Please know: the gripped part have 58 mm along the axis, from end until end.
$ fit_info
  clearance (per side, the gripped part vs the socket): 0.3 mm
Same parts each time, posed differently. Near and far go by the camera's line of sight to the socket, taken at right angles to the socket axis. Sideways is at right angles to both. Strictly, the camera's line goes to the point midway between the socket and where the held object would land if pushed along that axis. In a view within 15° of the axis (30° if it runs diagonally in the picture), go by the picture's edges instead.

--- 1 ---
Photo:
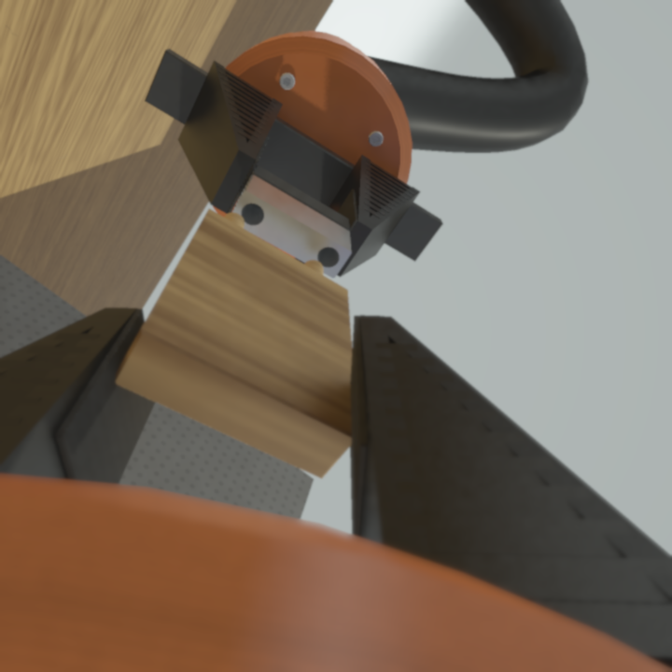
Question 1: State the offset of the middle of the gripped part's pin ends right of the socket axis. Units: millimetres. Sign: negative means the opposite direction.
-3.3
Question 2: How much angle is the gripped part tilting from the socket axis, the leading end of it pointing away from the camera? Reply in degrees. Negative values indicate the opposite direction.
0
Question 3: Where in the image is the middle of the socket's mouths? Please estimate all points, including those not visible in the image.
(291,236)
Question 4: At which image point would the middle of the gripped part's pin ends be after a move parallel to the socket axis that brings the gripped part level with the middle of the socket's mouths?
(277,234)

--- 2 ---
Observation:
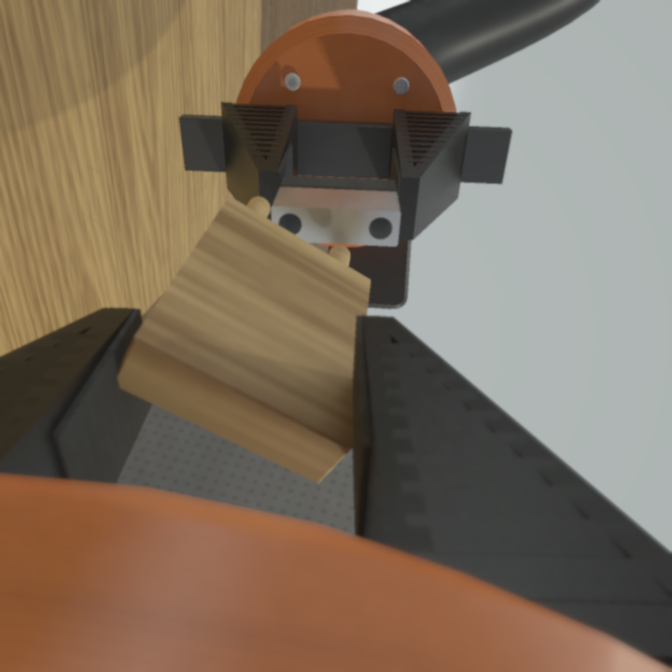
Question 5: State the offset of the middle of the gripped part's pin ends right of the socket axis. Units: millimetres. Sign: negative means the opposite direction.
-7.3
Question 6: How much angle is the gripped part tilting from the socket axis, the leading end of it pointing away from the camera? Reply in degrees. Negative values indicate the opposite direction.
-4
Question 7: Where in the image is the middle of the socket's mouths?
(335,226)
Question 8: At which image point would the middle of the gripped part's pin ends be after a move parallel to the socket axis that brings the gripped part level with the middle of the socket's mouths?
(301,224)

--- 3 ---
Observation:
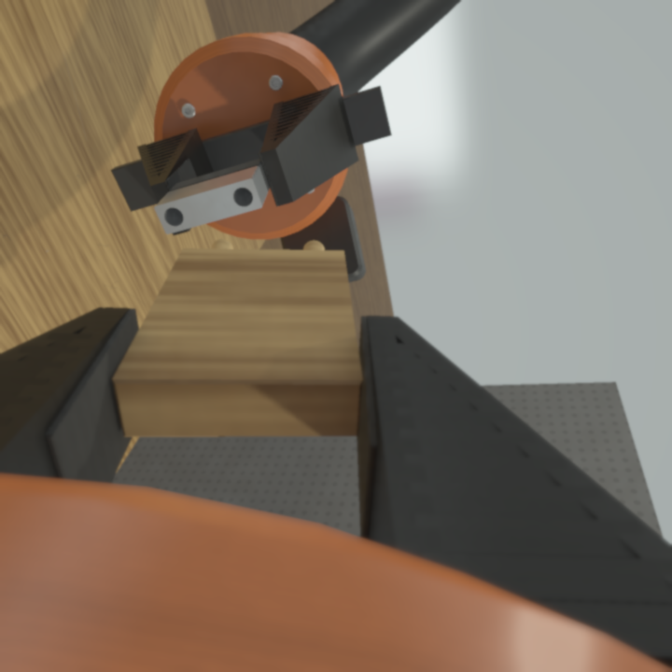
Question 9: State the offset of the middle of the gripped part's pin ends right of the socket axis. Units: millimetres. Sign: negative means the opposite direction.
17.0
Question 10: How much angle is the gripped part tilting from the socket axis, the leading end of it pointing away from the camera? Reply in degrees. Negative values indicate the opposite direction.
2
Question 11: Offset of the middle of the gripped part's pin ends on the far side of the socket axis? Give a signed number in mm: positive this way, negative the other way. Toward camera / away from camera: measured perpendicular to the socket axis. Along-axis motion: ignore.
-9.9
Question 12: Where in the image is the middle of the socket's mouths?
(208,207)
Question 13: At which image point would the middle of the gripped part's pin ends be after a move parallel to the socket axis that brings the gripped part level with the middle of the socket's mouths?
(281,206)

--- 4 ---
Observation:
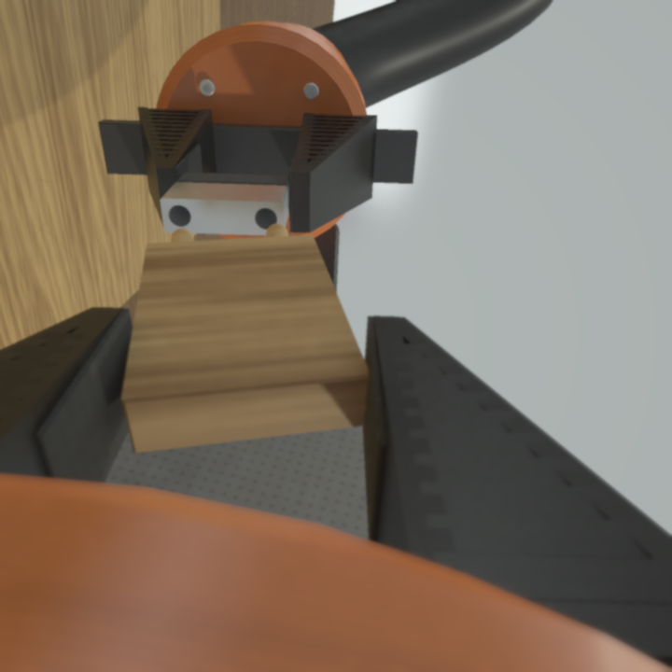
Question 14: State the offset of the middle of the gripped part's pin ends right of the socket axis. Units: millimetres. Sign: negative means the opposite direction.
3.1
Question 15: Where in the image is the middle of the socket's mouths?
(222,217)
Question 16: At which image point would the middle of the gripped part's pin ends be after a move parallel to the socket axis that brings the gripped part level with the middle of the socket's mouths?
(237,218)

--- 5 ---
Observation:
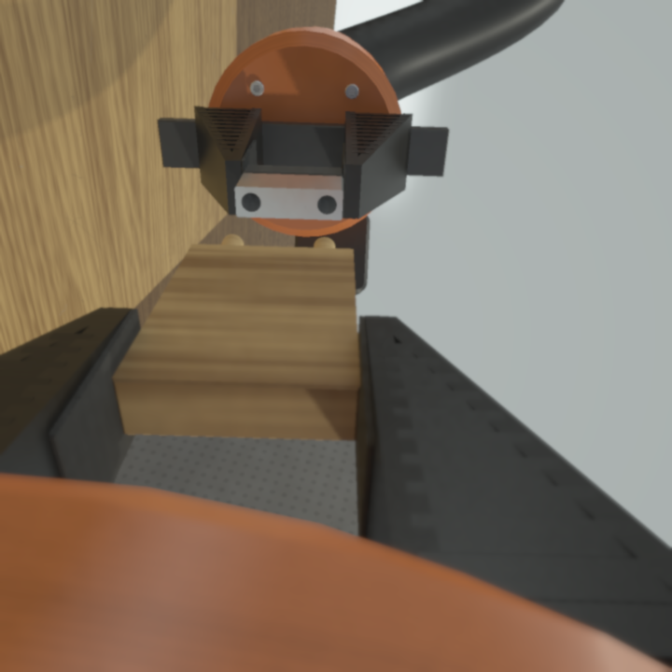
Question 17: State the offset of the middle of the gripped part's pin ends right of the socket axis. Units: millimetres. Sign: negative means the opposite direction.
0.0
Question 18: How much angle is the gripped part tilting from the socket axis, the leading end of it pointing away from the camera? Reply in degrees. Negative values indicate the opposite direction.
0
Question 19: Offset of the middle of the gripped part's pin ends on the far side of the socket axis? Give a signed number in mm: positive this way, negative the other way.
0.0
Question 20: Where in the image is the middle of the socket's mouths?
(289,203)
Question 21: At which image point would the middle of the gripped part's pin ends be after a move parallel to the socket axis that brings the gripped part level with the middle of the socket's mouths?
(289,203)

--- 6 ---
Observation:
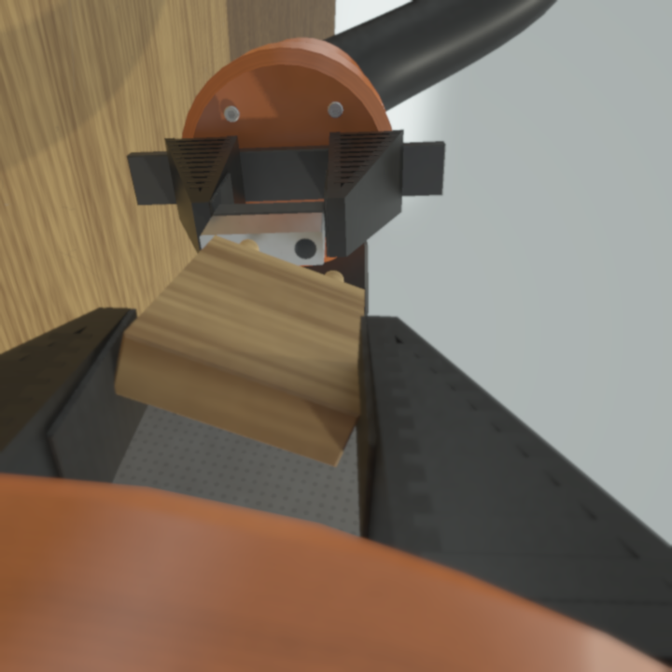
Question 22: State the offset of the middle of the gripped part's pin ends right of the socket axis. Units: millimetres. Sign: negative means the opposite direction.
7.1
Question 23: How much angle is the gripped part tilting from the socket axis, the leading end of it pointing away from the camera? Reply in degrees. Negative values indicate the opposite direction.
5
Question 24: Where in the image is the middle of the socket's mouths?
(262,250)
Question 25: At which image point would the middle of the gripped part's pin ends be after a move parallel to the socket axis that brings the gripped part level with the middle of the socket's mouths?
(293,253)

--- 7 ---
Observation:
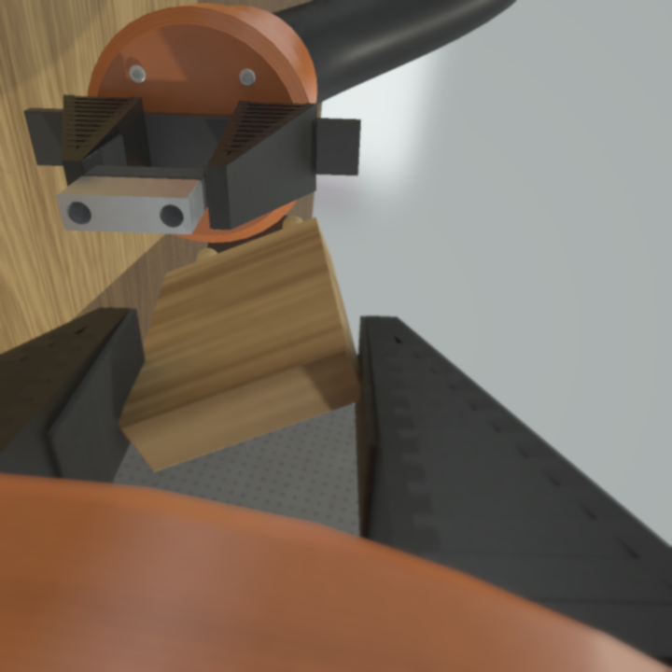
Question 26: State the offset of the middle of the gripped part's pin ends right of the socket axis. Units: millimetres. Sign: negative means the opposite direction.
24.9
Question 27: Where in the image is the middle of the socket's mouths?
(125,214)
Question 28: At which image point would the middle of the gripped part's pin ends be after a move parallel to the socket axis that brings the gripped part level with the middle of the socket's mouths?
(251,238)
